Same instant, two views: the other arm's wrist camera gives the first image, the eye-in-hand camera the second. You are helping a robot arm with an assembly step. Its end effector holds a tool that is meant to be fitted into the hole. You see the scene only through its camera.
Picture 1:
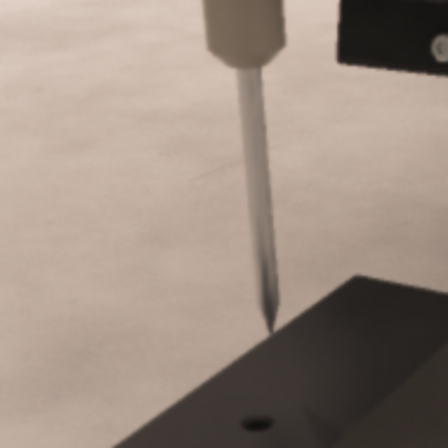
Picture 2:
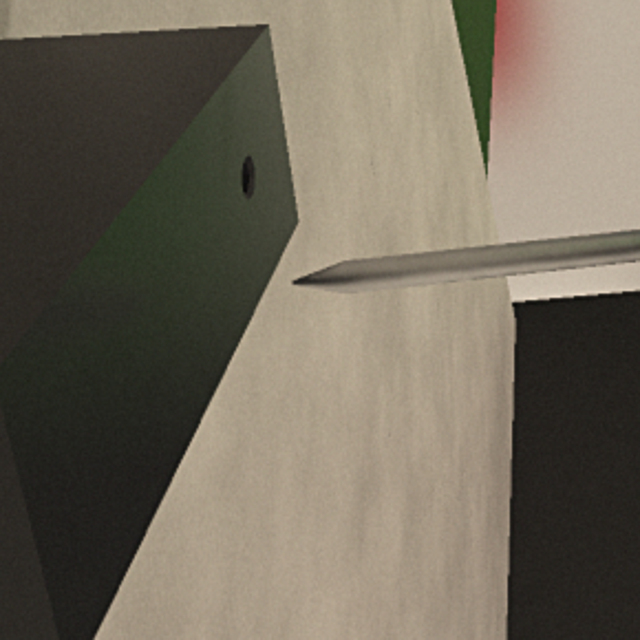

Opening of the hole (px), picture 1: [257, 423]
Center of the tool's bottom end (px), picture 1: [270, 333]
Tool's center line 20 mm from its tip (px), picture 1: [258, 190]
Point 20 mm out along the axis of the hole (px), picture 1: [247, 275]
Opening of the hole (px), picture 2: [248, 177]
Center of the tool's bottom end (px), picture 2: [292, 282]
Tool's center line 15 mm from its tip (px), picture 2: [463, 264]
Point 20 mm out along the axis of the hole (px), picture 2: [457, 161]
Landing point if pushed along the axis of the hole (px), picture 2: [220, 289]
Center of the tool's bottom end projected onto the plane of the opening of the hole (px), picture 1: [273, 375]
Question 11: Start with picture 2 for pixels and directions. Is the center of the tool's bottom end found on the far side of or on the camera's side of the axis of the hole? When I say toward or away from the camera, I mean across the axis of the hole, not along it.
Camera's side
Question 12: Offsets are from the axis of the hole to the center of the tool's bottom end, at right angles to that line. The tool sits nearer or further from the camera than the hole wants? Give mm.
Nearer, 8.0 mm.
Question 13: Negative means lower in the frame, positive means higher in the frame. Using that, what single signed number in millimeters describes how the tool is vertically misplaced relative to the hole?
-10.1 mm
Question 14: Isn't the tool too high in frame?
No
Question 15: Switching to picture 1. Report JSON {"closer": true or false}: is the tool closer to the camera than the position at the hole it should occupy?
{"closer": false}
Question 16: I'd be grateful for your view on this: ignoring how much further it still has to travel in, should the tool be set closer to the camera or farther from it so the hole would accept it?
closer
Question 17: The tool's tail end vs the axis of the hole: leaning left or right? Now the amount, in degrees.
1° left
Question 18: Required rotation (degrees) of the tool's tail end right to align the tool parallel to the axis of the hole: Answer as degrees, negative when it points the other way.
1
